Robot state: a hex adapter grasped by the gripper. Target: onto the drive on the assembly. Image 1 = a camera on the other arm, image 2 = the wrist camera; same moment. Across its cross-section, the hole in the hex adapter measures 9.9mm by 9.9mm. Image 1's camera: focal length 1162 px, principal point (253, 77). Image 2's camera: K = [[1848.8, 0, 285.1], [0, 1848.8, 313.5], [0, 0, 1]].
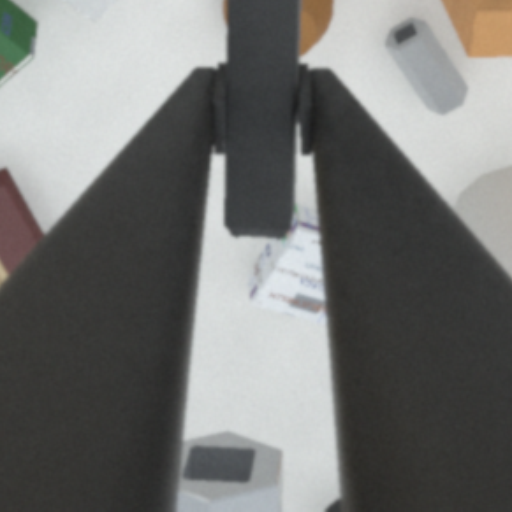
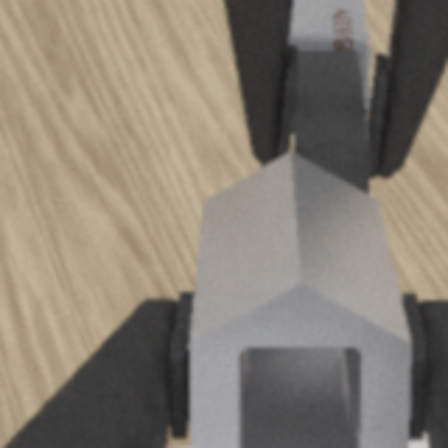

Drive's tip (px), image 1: (259, 230)
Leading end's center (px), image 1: (219, 463)
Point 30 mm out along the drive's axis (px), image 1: (255, 420)
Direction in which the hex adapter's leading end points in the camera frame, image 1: [0.00, -0.98, -0.19]
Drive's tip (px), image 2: (331, 182)
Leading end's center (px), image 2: (290, 248)
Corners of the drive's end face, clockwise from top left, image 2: (299, 151), (363, 151), (362, 213), (299, 212)
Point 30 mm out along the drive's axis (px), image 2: (335, 267)
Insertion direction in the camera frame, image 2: [0.01, -0.37, 0.93]
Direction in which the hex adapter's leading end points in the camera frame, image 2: [-0.02, -0.33, 0.94]
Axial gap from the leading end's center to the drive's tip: 35.1 mm
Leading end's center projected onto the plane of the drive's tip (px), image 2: (292, 150)
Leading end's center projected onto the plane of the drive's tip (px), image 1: (223, 238)
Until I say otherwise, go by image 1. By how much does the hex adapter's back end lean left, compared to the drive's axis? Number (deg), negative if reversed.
-1
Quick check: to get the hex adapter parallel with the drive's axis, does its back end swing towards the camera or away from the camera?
Away
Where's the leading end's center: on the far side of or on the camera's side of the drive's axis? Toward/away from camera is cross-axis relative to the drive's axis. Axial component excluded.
Camera's side
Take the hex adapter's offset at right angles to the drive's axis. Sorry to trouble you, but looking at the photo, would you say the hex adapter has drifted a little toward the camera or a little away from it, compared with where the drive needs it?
toward
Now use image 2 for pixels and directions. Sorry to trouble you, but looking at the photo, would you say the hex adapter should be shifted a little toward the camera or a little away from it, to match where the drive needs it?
away
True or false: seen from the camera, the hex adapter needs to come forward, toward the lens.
False
